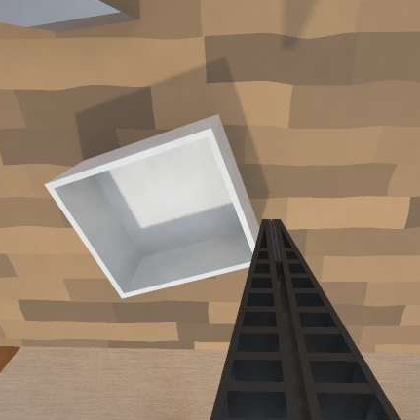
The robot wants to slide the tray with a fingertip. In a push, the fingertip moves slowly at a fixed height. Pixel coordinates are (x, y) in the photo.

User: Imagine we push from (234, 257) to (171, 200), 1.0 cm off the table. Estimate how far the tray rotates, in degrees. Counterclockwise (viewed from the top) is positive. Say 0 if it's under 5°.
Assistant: 0
